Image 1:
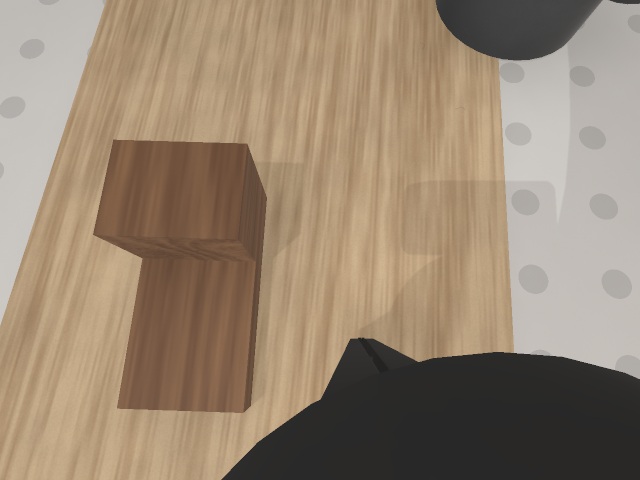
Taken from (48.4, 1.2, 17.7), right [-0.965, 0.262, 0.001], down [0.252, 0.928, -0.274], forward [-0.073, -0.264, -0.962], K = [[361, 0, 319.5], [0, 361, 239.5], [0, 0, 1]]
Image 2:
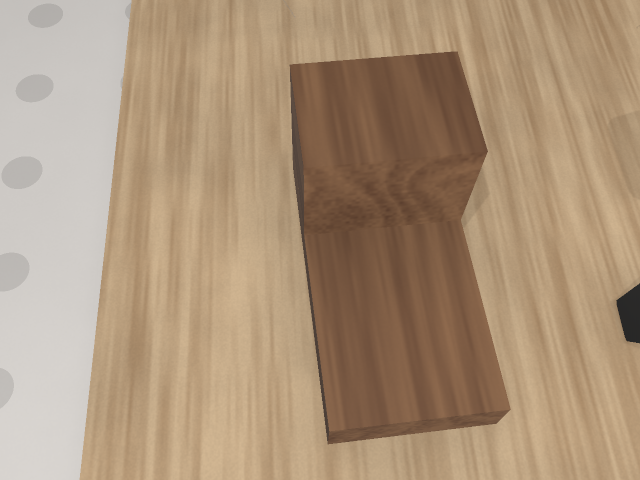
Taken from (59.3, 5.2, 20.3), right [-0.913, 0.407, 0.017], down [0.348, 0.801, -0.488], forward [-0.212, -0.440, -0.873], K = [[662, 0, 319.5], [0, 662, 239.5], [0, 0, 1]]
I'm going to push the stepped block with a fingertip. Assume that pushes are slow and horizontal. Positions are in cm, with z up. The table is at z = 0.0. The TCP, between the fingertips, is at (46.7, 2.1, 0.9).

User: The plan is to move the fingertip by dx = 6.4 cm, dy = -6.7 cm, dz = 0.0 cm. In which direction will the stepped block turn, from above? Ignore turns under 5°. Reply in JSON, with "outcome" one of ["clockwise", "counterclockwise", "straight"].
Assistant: {"outcome": "straight"}

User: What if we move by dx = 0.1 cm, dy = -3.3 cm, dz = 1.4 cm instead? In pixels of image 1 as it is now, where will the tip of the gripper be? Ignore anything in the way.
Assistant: (340, 277)

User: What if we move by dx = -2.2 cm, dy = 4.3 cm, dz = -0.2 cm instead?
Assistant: (439, 439)
